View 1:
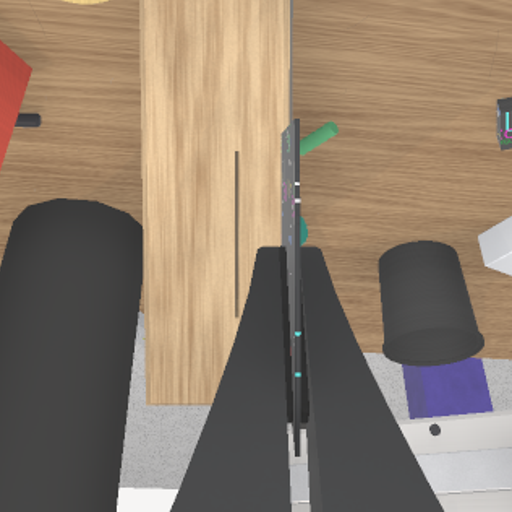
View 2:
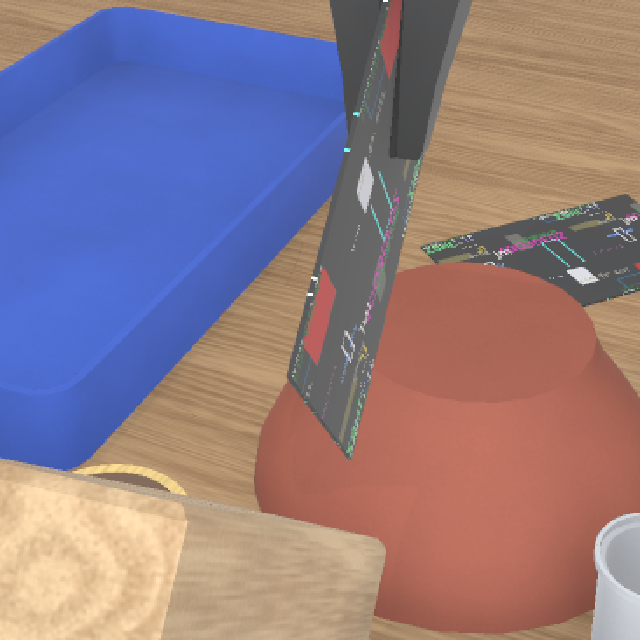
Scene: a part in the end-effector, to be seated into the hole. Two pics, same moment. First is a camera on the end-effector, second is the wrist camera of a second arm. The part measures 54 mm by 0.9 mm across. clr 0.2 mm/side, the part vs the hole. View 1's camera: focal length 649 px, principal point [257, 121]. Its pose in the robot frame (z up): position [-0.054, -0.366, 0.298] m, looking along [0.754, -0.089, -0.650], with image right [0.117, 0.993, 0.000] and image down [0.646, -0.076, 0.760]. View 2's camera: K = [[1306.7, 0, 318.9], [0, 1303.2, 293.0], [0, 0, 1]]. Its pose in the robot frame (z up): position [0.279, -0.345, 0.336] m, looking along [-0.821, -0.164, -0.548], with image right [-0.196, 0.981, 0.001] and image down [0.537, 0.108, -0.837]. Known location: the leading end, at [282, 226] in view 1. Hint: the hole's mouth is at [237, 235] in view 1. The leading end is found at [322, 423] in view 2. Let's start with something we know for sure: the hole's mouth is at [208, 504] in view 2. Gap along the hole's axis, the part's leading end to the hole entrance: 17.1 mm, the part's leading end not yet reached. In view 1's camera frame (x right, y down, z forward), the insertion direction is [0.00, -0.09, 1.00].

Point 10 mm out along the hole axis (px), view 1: [236, 244]
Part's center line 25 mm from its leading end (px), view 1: [285, 237]
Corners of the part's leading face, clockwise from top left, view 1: [281, 138], [284, 138], [284, 314], [281, 314]
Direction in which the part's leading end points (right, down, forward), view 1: [0.01, 0.05, 1.00]
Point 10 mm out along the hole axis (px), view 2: [222, 444]
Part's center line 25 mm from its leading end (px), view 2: [356, 287]
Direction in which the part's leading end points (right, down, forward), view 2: [-0.24, 0.93, -0.30]
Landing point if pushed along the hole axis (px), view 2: [300, 524]
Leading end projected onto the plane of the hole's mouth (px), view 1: [280, 212]

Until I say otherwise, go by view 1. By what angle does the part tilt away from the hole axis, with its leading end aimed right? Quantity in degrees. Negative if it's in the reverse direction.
0.6

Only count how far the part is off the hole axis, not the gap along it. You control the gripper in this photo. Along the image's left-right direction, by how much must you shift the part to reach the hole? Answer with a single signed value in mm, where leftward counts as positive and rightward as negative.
+14.0 mm

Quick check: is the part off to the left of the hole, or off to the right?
It's off to the right.

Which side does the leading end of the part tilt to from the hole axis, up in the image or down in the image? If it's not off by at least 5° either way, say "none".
Down

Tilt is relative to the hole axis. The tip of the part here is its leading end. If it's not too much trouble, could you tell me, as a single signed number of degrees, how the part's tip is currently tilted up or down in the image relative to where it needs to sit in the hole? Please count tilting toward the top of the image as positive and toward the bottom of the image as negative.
-8.0°

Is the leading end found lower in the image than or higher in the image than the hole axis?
Higher

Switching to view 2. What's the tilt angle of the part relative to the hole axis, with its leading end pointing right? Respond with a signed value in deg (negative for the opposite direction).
-1.6

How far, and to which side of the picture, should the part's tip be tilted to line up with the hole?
1.6° to the right
